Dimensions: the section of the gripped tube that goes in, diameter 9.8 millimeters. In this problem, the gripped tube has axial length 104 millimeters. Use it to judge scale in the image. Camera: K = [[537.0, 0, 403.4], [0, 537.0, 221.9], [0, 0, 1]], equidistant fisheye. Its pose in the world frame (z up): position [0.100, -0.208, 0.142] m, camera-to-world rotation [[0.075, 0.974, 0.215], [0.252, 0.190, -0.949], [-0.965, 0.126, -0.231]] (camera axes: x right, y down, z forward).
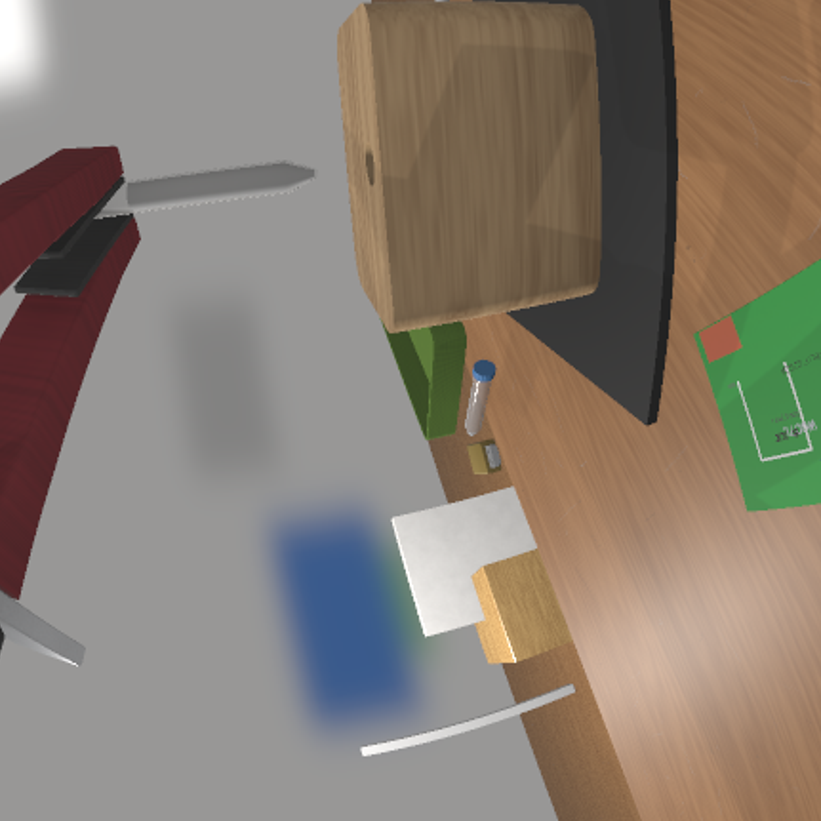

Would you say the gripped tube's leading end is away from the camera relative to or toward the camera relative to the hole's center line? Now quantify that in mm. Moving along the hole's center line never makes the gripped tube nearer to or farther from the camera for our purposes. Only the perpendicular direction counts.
Unclear from this view: probably between 9.0 mm toward and 5.0 mm away. A closer look or another angle would help.
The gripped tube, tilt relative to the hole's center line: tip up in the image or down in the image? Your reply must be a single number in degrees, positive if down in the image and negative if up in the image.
0
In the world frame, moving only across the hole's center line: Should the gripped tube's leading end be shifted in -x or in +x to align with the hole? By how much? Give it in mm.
-x, 0.8 mm
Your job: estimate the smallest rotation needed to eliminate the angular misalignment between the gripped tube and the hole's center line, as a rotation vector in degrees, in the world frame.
[0, 0, 0]
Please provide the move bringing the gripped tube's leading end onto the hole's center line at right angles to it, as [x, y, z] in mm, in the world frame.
[-0.8, -1.5, 0.0]
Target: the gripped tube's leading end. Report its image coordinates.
(316, 173)
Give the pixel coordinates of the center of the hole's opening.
(369, 164)
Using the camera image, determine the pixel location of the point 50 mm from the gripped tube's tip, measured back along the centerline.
(153, 193)
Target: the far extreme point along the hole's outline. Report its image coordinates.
(365, 164)
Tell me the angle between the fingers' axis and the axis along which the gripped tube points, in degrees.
76°
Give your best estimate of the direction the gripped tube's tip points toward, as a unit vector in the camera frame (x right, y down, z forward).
[0.96, -0.13, 0.23]
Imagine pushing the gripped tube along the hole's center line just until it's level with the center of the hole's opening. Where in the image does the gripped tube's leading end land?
(371, 167)
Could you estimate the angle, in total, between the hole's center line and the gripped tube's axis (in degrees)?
0°
